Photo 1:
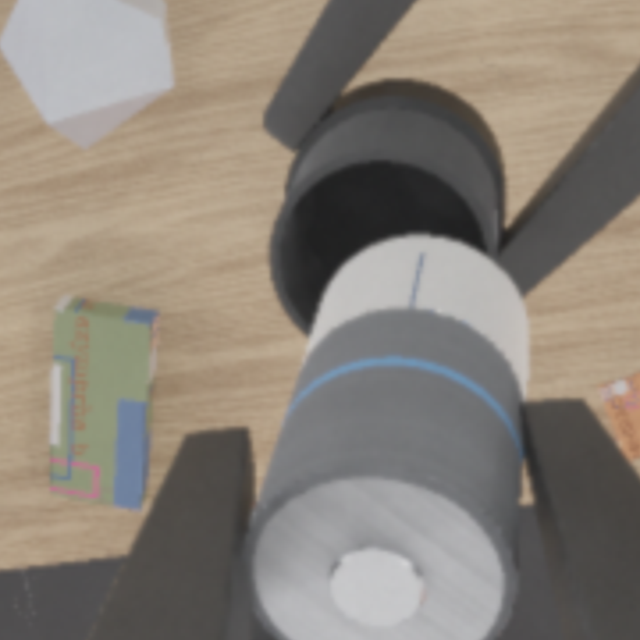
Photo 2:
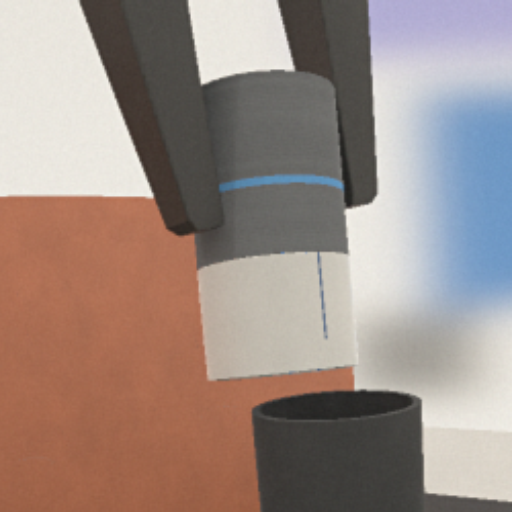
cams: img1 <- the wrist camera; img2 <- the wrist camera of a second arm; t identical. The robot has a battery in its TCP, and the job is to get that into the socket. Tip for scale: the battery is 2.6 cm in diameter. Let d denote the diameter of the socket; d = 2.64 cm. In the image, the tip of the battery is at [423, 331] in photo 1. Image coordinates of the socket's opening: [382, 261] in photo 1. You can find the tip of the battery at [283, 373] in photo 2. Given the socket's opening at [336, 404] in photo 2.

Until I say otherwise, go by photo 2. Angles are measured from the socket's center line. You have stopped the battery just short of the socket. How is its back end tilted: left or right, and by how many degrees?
Left, 2°

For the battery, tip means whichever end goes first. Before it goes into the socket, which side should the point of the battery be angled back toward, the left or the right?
It should be angled back toward the left.

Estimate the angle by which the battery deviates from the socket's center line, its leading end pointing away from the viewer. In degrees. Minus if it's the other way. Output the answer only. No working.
-6

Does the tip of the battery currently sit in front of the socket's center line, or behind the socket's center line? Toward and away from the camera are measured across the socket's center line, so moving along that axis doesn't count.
behind
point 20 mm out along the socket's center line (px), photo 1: [370, 318]
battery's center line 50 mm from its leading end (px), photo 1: [377, 582]
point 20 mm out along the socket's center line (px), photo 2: [329, 286]
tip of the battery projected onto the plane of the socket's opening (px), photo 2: [285, 405]
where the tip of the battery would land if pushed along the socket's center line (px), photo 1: [425, 315]

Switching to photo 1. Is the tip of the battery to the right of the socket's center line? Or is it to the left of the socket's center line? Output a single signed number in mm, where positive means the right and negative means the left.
+7

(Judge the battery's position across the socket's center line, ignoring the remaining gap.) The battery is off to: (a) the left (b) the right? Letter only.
b
